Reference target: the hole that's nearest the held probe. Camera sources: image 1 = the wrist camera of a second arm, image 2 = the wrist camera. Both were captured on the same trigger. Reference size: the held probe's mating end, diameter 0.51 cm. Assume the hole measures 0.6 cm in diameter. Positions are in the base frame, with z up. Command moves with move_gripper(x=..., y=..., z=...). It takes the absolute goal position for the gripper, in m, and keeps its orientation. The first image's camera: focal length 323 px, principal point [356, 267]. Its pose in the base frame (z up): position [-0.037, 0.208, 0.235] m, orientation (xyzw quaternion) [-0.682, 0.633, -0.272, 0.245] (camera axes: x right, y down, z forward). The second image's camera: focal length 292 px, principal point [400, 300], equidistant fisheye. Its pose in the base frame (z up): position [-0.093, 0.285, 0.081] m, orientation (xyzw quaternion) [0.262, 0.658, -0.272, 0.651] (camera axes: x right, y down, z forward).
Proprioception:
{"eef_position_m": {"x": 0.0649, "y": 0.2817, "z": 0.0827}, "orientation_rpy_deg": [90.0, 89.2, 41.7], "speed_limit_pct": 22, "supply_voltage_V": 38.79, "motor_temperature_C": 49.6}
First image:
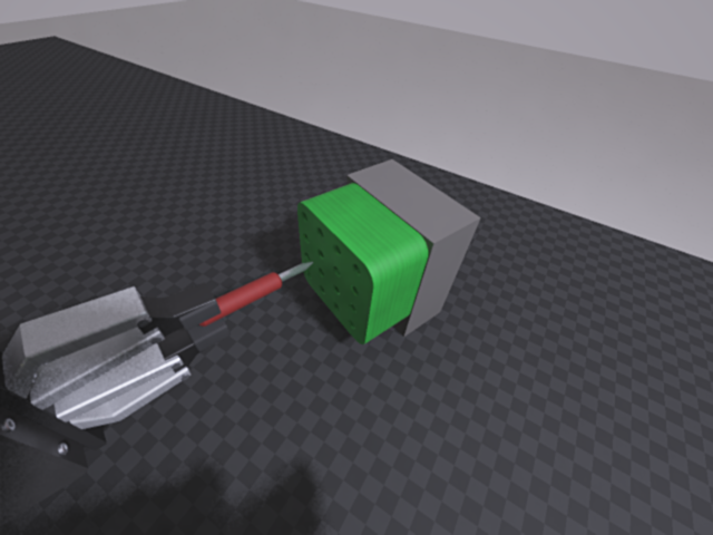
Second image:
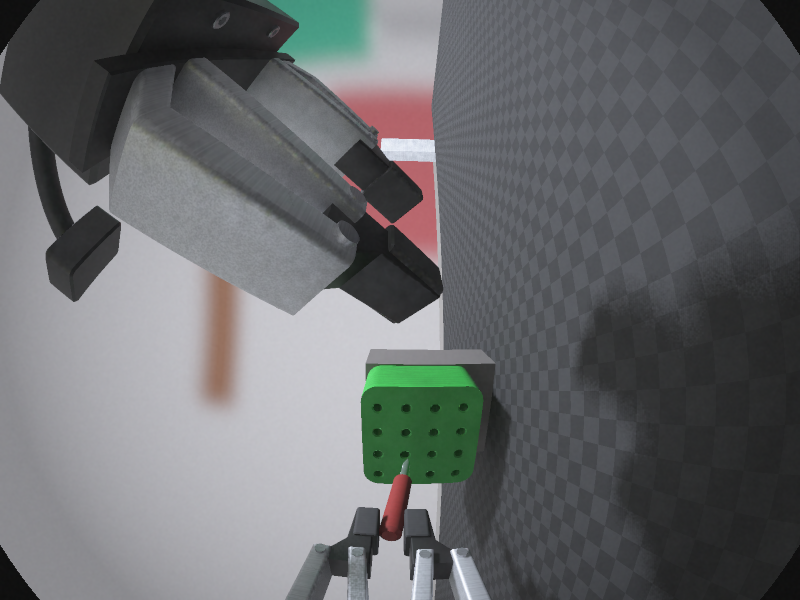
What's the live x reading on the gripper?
0.0649
